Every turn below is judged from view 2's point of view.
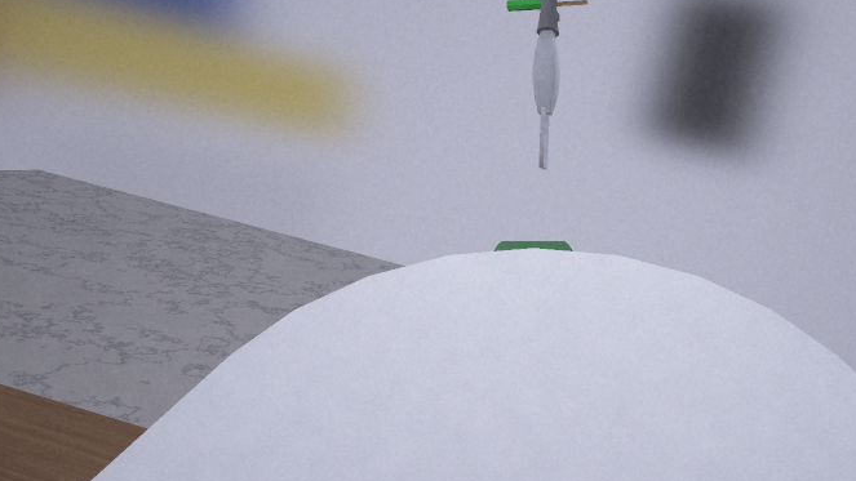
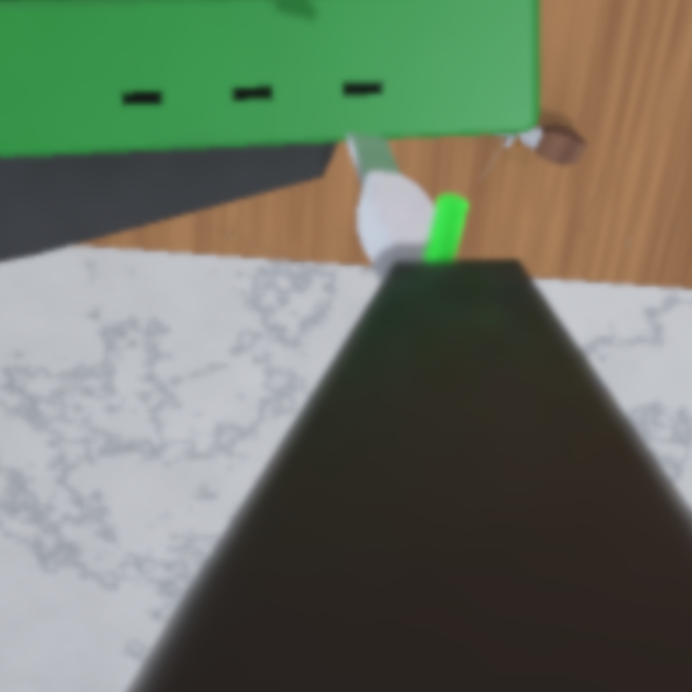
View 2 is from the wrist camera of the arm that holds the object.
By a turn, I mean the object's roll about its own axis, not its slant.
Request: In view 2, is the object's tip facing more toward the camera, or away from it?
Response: Away
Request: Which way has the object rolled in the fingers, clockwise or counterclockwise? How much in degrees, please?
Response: Clockwise, 14°
